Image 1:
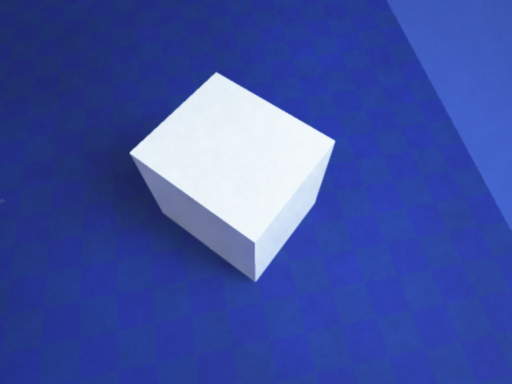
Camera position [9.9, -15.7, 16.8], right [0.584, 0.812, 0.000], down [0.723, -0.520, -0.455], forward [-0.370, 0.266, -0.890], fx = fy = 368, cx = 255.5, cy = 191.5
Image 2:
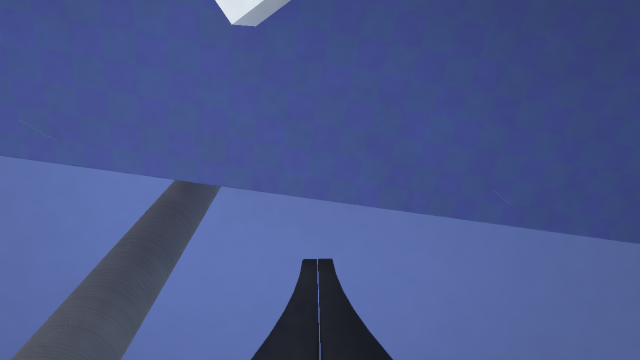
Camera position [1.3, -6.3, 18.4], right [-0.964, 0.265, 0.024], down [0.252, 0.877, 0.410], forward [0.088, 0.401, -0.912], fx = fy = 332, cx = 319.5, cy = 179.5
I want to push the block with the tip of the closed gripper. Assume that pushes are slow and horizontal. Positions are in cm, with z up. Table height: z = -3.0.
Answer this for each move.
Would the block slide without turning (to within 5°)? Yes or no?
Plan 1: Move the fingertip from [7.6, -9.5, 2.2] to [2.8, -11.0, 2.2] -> Yes
